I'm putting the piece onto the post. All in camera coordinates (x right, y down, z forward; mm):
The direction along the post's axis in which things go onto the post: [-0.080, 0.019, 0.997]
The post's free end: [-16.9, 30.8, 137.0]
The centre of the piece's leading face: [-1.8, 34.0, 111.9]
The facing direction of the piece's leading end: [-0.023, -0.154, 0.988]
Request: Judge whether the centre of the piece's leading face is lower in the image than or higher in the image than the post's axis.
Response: lower

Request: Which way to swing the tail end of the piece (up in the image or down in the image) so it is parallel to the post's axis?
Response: up

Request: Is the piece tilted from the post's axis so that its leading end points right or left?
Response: right

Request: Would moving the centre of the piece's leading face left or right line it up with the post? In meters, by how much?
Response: 0.0130 m left
